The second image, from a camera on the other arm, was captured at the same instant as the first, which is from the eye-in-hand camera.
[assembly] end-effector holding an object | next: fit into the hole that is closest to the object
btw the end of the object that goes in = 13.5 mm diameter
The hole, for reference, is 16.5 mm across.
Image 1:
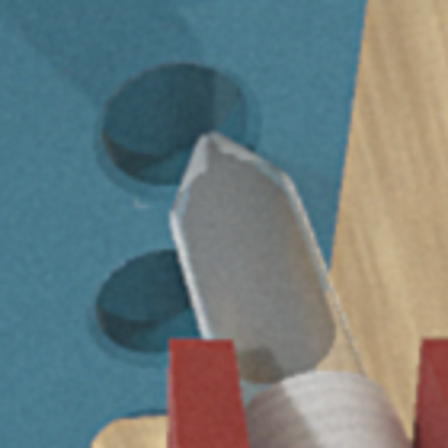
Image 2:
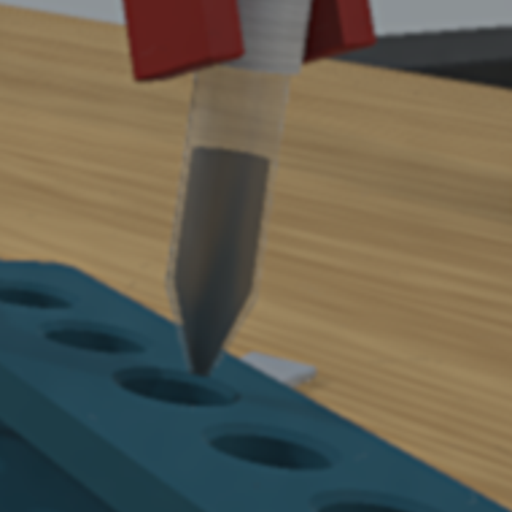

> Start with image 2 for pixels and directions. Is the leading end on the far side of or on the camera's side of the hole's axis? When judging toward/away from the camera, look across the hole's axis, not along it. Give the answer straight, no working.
far side

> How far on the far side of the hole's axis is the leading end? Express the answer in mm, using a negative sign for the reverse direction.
1.5
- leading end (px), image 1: [212, 145]
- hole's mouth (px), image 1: [178, 133]
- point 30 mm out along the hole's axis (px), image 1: [234, 311]
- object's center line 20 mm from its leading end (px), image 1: [251, 260]
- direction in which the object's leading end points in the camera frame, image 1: [-0.16, -0.53, 0.84]
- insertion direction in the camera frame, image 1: [-0.16, -0.53, 0.84]
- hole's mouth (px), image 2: [176, 386]
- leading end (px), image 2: [199, 373]
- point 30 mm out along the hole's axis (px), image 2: [205, 181]
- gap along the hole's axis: 2.1 mm
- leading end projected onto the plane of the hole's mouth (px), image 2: [197, 387]
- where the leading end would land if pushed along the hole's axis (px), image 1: [208, 134]
